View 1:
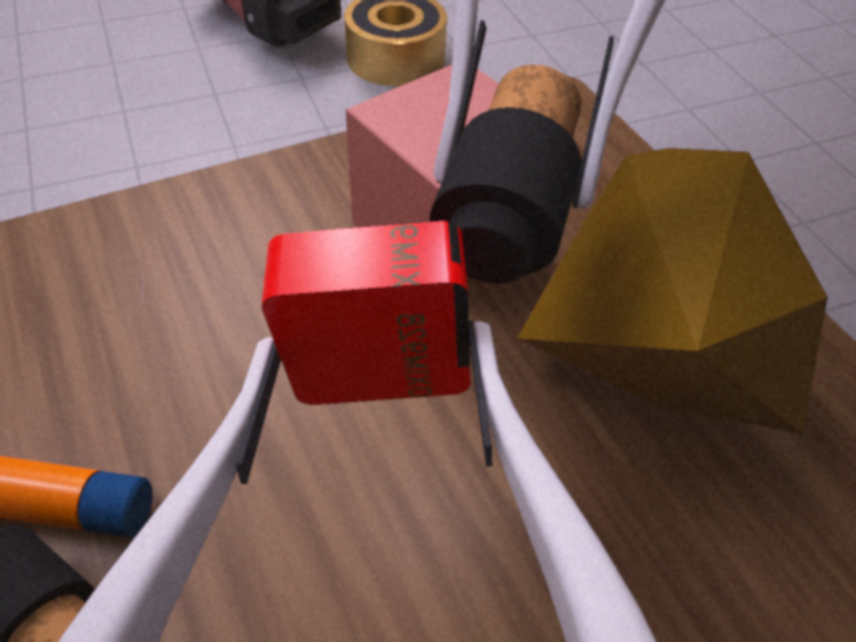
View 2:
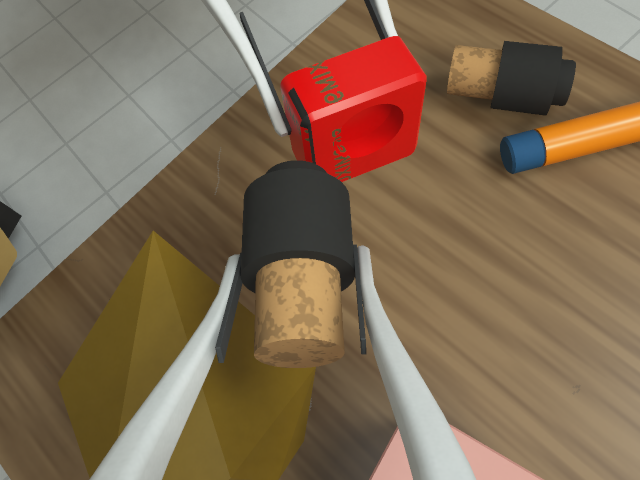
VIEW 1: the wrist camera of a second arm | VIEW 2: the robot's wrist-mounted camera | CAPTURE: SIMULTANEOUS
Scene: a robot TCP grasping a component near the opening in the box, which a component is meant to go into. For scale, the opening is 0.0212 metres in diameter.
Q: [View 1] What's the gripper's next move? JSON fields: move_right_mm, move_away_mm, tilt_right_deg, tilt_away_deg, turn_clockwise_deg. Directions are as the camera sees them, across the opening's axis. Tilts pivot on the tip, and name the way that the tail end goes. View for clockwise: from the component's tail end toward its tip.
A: {"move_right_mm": -23.9, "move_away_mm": -1.8, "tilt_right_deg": -20, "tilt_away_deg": 4, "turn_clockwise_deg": 0}
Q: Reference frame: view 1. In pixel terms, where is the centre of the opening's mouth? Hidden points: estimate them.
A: (368,275)
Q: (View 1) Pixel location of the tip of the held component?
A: (485,256)
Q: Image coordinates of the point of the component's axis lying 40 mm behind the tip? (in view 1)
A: (529,126)
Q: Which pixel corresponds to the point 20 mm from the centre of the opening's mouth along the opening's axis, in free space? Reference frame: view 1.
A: (368,205)
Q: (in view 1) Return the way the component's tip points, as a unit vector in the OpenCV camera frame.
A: [-0.30, 0.80, -0.52]
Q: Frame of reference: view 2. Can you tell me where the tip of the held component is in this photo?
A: (296,180)
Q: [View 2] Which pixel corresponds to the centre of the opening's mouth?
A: (369,132)
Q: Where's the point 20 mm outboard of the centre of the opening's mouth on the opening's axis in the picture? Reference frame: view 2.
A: (401,188)
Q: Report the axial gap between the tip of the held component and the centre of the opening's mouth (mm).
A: 5 mm
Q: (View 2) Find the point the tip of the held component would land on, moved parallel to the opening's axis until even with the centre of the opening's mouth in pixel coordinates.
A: (290,167)
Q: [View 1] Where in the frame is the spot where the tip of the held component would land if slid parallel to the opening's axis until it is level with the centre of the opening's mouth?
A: (487,274)
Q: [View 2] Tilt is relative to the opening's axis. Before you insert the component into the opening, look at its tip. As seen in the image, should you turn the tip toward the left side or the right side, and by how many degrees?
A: The left side, 19 degrees
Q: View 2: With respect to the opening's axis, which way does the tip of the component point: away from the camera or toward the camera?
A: away
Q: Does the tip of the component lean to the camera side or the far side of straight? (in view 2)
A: It leans to the far side, by 8°.
